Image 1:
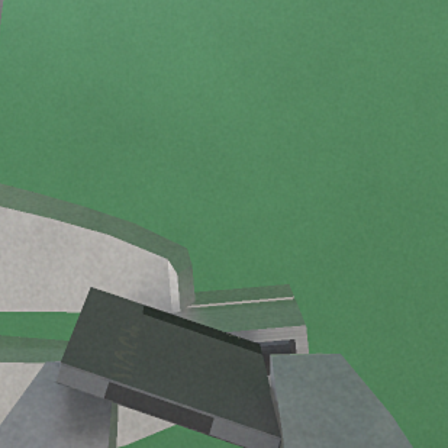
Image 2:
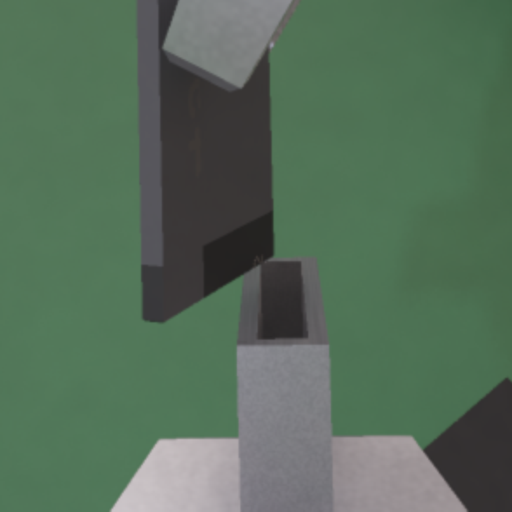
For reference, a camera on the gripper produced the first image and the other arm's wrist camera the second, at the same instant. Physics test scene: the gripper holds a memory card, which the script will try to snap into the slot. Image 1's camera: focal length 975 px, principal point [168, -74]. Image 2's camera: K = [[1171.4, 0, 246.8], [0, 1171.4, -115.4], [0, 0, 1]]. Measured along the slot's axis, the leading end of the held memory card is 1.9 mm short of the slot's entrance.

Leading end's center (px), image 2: [214, 286]
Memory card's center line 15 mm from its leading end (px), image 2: [211, 124]

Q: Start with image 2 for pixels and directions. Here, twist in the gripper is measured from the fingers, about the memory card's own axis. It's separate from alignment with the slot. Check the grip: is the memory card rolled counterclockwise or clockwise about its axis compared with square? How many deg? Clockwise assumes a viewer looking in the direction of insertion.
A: Clockwise, 20 degrees
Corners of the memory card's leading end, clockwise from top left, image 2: [142, 321], [255, 255], [274, 257], [164, 324]
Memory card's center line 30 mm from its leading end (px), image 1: [167, 403]

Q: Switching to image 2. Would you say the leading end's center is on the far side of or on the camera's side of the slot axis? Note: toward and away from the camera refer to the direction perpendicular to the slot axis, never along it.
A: Camera's side
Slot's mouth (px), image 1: [200, 364]

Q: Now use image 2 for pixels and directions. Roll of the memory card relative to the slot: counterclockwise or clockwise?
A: Clockwise

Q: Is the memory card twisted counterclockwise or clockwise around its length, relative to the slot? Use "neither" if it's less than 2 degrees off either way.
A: Clockwise
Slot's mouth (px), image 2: [281, 295]

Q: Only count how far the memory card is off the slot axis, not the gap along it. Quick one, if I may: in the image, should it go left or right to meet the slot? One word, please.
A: right

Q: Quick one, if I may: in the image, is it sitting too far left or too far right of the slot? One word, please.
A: left
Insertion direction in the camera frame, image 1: [0.02, 0.12, 0.99]
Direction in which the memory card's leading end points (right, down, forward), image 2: [0.02, 1.00, -0.07]
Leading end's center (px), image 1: [172, 322]
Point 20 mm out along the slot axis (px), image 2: [276, 85]
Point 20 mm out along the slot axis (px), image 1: [202, 420]
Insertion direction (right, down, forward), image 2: [0.02, 1.00, -0.07]
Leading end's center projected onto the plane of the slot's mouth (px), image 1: [172, 318]
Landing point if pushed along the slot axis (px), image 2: [215, 306]
